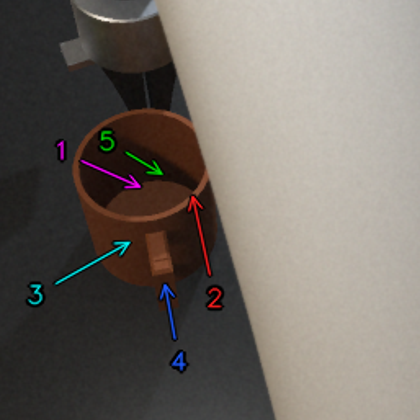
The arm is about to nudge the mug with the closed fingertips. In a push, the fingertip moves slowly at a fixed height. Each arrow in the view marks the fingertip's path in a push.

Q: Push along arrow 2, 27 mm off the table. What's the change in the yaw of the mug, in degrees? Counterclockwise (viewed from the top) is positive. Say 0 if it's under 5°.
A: 32
